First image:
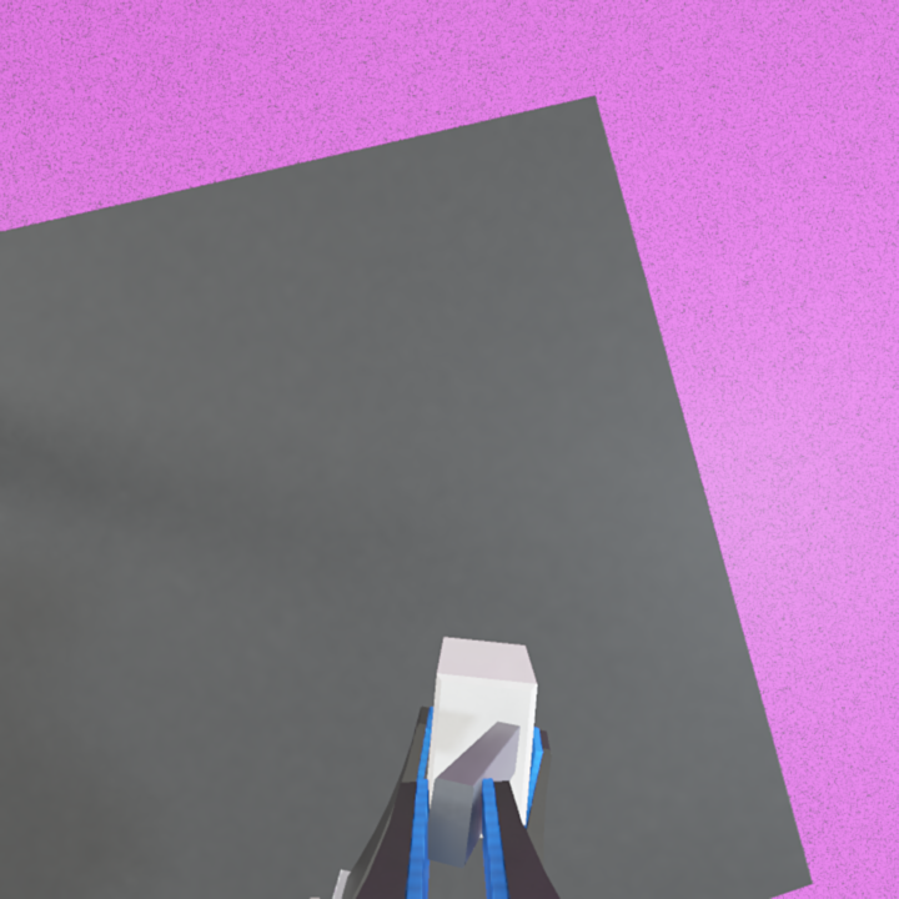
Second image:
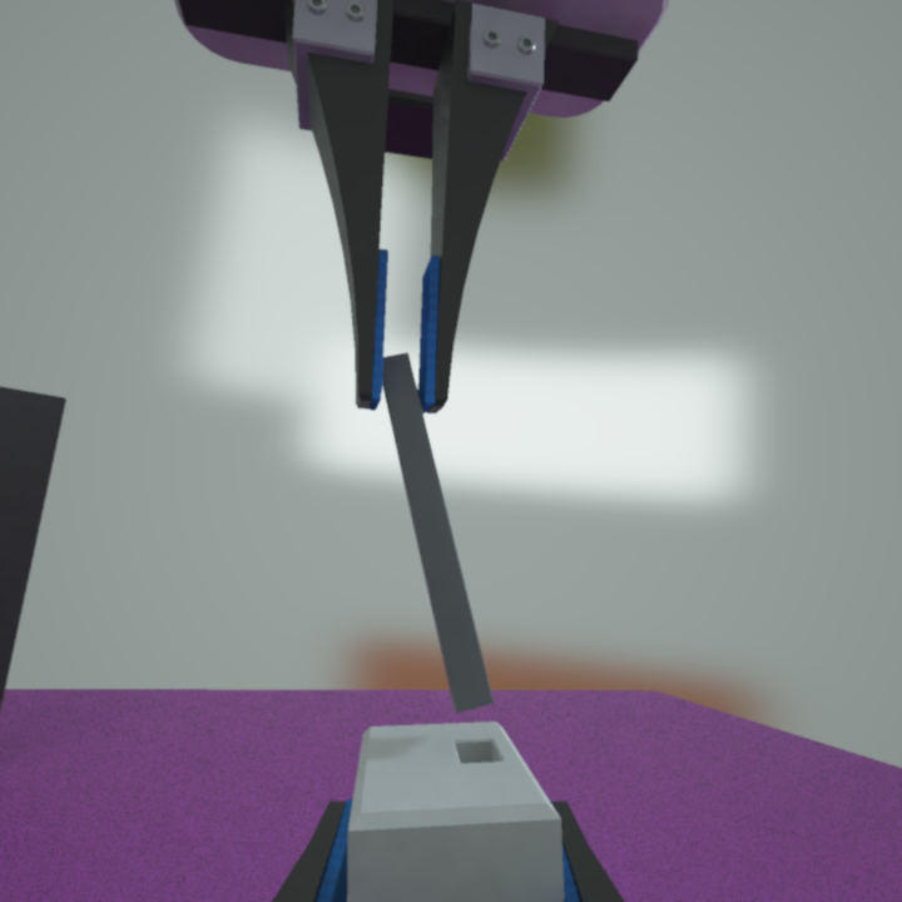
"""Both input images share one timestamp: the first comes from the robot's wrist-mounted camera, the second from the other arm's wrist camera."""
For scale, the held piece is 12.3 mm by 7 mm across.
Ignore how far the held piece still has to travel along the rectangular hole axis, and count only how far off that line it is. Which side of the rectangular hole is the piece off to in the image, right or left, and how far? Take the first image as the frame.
Right, 0.9 mm
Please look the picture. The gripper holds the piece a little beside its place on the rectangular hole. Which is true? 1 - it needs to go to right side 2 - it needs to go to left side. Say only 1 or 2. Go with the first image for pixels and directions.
2
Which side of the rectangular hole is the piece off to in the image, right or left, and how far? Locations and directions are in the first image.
Right, 0.9 mm
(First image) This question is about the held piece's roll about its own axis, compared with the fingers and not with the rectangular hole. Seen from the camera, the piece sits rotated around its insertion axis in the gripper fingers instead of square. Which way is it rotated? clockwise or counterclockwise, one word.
clockwise
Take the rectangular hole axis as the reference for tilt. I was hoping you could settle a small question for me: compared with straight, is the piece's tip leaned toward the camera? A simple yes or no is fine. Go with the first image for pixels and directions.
No
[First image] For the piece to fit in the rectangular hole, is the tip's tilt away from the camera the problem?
Yes
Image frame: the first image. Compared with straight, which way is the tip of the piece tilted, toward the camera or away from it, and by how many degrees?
Away from the camera, 16°
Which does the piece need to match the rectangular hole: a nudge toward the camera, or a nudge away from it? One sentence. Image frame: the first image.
It needs a nudge away from the camera.
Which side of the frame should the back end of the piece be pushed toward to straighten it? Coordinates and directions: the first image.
Right
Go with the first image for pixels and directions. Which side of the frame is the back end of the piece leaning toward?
Left
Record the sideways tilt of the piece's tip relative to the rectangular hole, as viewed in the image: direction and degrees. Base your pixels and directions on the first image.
Right, 8°
